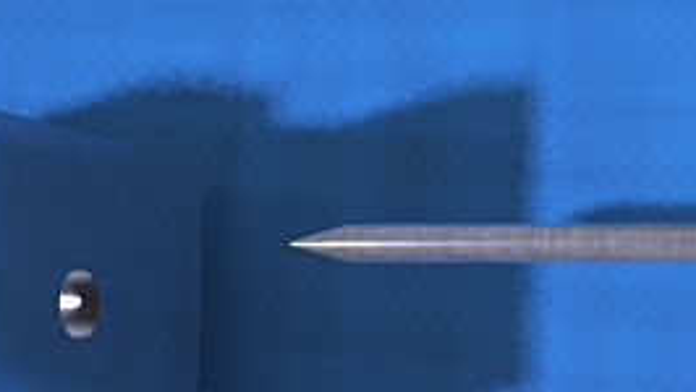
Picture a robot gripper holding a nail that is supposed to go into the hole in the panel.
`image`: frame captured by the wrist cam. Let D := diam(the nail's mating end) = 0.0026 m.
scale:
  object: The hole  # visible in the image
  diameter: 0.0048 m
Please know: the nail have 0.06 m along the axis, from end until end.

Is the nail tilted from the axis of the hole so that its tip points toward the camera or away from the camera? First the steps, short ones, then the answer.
If it were straight, the nail would be seen about 65° from end-on
It's seen about 72° from end-on
Its back end leans 72 - 65 = 7° away from the camera, so its tip points toward the camera
So: toward
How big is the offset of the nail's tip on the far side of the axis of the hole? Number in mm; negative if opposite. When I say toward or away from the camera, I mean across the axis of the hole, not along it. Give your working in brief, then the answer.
Tip at [293, 243], hole at [79, 304]
Gap along the axis ≈ 14.4 mm
Pushed straight in, it lands at [97, 244]
Its miss has a component of 18.3 px away from the camera
Scale that way ≈ 8.13 px/mm
Offset = 18.3 / 8.13 = 2.3 mm
So: 2.3
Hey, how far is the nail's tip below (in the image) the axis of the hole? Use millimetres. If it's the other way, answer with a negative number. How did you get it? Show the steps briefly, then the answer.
Tip at [293, 243], hole at [79, 304]
Gap along the axis ≈ 14.4 mm
Pushed straight in, it lands at [97, 244]
Its miss has a component of 59.1 px up in the image
Scale that way ≈ 14.58 px/mm
Offset = 59.1 / 14.58 = 4.1 mm
So: -4.1
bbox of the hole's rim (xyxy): [59, 269, 99, 338]
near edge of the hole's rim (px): [59, 304]
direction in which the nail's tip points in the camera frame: [-1.00, 0.00, 0.06]
